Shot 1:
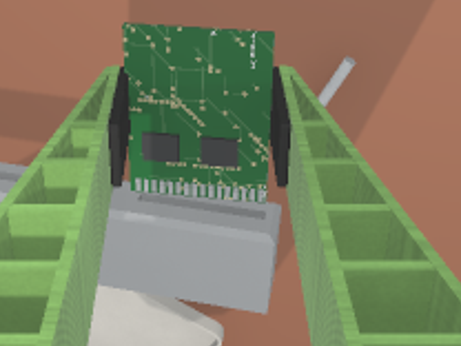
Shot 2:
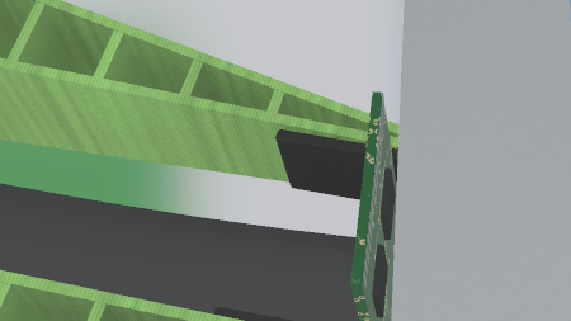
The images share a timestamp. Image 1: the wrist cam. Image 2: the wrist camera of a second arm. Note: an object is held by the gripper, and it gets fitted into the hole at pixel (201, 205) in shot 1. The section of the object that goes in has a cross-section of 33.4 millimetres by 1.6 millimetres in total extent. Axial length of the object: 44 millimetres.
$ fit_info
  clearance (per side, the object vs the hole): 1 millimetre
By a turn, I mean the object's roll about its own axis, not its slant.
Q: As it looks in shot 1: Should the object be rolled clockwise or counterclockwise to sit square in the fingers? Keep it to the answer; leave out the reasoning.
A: Counterclockwise
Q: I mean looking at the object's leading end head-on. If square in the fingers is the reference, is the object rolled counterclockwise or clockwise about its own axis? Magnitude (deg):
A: 9° counterclockwise
